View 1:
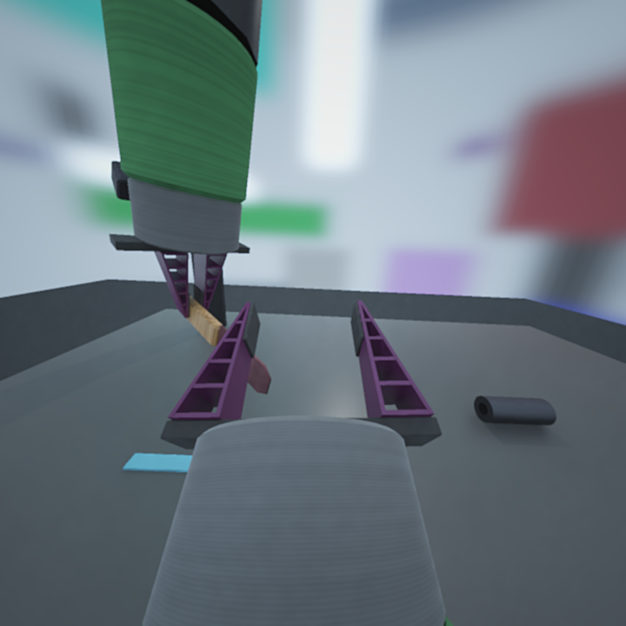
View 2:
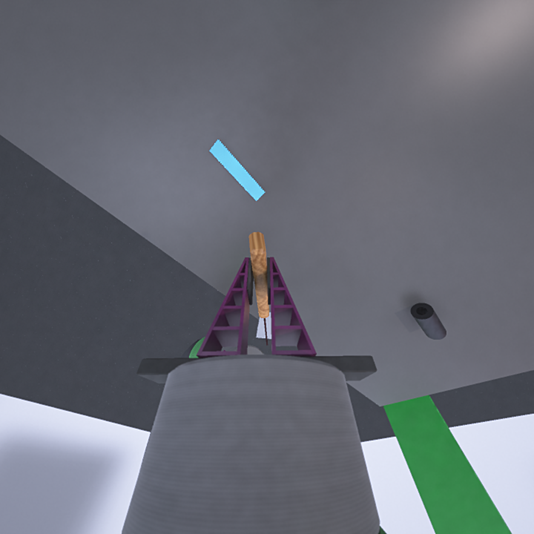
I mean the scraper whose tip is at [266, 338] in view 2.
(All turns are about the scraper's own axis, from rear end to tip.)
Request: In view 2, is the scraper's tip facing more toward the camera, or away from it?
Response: Away
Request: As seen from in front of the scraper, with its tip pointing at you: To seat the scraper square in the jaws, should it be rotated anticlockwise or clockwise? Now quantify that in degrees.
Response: 6 degrees anticlockwise
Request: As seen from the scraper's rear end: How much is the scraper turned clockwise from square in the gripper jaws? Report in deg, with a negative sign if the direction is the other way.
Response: -6
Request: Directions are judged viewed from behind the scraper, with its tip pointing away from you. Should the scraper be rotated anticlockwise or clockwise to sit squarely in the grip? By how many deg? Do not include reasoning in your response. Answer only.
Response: 6 degrees clockwise
